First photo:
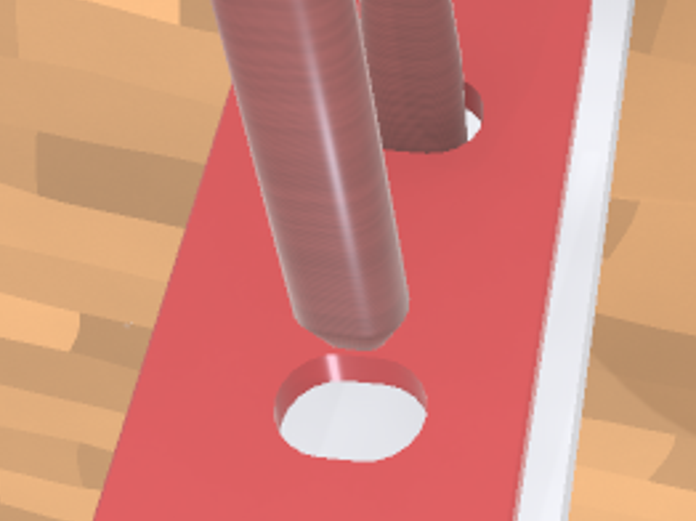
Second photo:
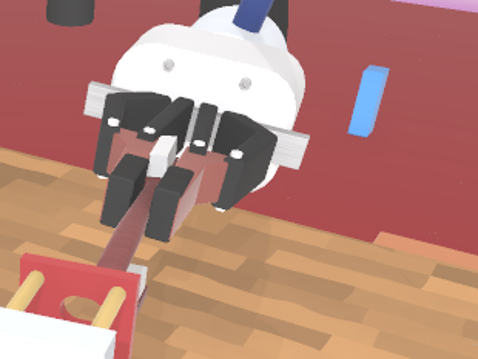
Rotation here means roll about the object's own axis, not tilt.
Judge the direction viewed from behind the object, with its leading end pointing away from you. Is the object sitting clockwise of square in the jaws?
yes
